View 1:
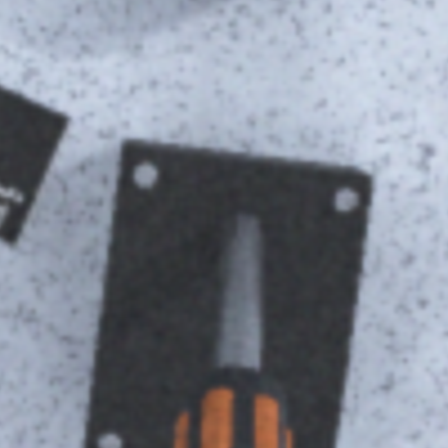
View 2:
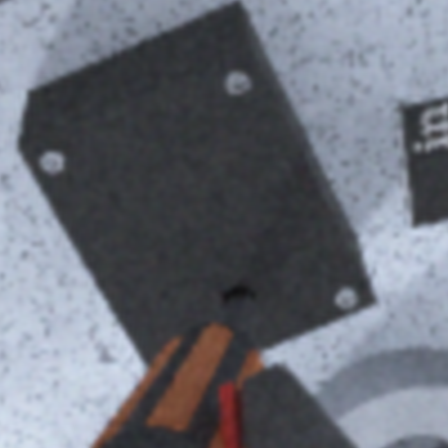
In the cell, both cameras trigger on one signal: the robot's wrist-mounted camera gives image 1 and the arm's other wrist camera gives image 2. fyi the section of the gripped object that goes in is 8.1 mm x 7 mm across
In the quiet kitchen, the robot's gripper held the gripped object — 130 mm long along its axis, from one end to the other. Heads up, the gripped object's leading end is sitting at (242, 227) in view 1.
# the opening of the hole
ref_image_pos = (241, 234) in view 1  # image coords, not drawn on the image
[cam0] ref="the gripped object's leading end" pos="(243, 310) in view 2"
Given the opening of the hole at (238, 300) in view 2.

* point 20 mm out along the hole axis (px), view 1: (247, 247)
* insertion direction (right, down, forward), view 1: [-0.04, 0.13, 0.99]
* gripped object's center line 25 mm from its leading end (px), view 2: (232, 333)
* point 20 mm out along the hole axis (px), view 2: (246, 352)
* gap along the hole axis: 2.0 mm
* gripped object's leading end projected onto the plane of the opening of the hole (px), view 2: (242, 305)
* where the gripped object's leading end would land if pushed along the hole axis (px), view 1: (241, 226)

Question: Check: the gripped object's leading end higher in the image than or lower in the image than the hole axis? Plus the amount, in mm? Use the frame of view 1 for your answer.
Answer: 1.7 mm higher

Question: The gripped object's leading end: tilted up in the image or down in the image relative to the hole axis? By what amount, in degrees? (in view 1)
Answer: 24° up

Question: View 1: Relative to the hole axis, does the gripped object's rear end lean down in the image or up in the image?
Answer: down

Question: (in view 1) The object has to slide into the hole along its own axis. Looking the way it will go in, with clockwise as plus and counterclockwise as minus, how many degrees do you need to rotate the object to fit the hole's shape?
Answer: -11°

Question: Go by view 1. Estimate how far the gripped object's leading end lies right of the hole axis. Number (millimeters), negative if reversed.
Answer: 0.1

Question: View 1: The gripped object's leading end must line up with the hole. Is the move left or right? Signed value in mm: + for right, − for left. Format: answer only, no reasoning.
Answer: -0.1

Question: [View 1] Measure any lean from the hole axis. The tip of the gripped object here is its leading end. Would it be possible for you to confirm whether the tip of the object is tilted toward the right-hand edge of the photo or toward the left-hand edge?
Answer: It is tilted toward the right-hand edge.

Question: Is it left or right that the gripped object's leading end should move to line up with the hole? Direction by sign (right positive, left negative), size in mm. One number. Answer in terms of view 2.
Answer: -0.6
